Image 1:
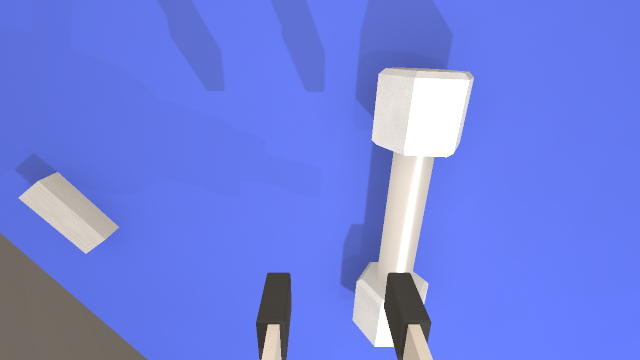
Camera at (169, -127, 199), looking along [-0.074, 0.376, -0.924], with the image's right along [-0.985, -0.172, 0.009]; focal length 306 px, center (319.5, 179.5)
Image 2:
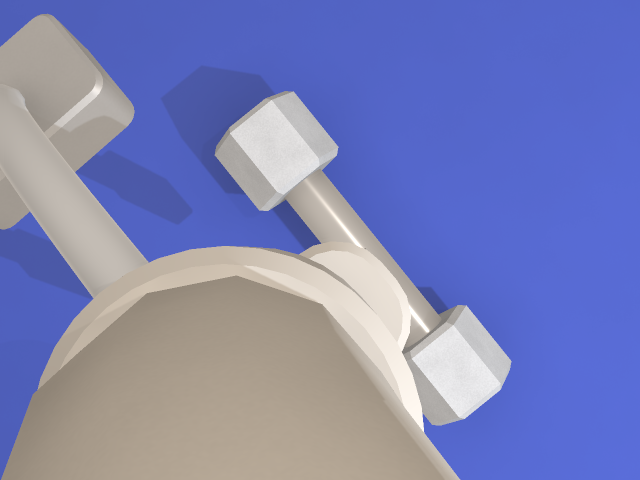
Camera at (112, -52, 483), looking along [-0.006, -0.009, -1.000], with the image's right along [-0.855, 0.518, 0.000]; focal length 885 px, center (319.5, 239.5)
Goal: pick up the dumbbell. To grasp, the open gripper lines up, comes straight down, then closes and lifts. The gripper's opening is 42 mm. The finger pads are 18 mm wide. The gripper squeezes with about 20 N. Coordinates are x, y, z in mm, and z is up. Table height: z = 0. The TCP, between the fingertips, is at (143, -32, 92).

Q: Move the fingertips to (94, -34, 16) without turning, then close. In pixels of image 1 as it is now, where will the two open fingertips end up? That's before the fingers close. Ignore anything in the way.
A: (371, 217) and (432, 217)

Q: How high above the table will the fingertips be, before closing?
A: 16 mm

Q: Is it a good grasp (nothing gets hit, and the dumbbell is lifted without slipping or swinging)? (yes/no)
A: yes

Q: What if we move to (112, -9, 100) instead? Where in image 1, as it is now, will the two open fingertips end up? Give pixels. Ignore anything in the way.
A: (350, 349) and (441, 348)

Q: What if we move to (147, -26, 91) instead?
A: (281, 297) and (373, 297)
